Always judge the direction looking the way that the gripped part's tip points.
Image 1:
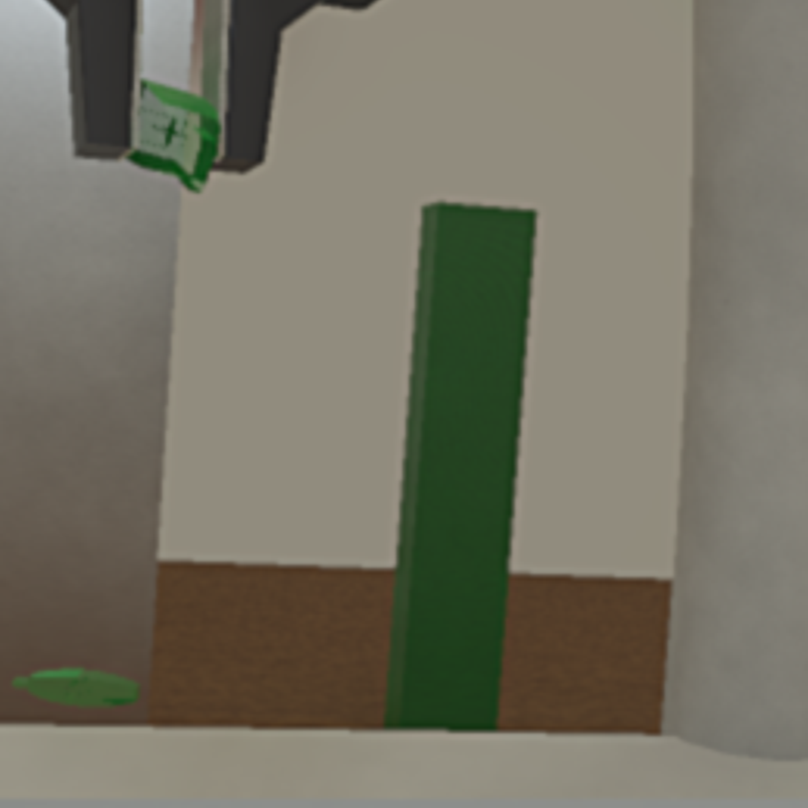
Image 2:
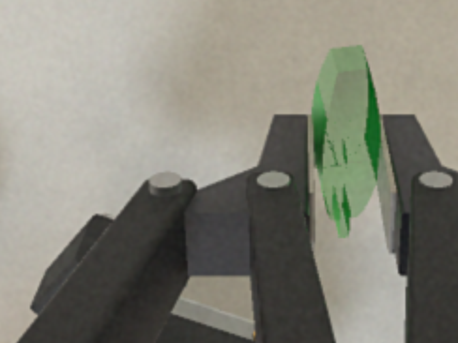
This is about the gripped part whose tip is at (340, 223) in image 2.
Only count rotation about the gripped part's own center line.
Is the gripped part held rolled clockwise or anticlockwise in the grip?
anticlockwise
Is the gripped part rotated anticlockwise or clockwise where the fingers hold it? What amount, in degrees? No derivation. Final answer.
anticlockwise, 10°
